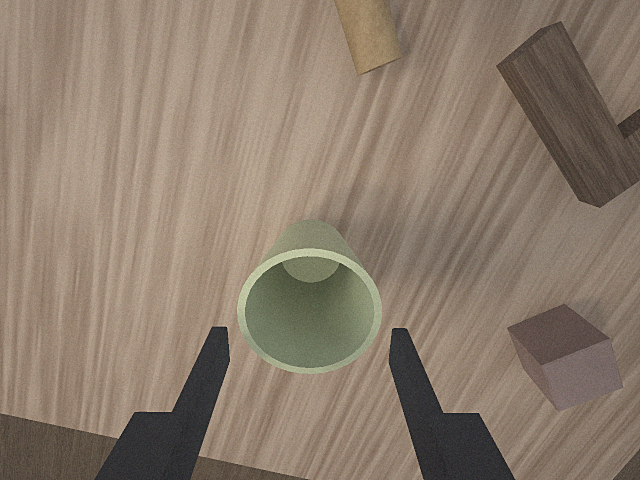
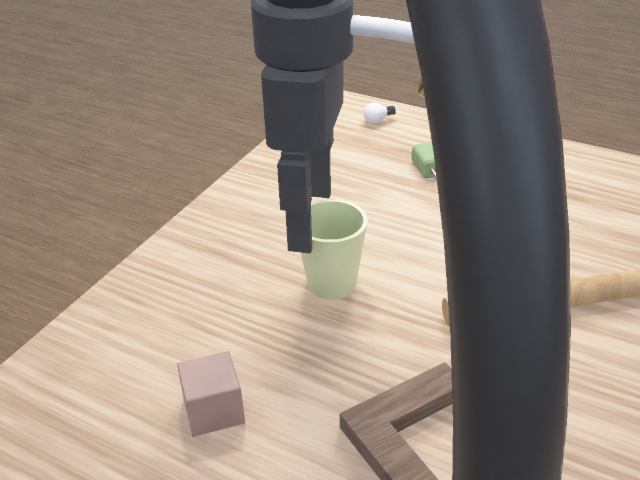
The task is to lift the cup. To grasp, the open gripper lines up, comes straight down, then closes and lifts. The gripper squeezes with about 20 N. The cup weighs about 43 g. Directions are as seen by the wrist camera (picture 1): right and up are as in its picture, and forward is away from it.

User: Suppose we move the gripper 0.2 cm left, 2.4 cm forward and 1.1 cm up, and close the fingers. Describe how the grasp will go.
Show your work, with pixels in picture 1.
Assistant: Open fingertips: (237, 309) and (377, 311)
Their height above the table: 4.2 cm
Way in: clear.
The fingers overlap it by 3.1 cm from their tips.
Width at the pads: 6.1 cm
Once gripped, the pads press on it about 20° from head-on.
Weight: about 43 g
Center of mass: (310, 277), 1.8 cm horizontally from the middle of where it's gripped
The pads can hold that.
Answer: It's held firmly, and lifts cleanly.

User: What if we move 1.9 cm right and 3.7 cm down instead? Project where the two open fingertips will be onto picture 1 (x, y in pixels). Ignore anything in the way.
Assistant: (268, 420) and (428, 421)

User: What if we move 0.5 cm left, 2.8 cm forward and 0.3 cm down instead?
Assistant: (233, 333) and (370, 334)

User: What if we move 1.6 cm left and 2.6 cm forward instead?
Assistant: (212, 328) and (350, 329)

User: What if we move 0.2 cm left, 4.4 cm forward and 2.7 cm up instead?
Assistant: (245, 275) and (372, 276)

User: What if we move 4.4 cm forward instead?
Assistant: (248, 320) and (374, 322)

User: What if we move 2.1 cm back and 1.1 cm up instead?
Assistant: (216, 331) and (399, 333)

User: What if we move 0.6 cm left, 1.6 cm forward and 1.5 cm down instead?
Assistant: (225, 361) and (370, 363)
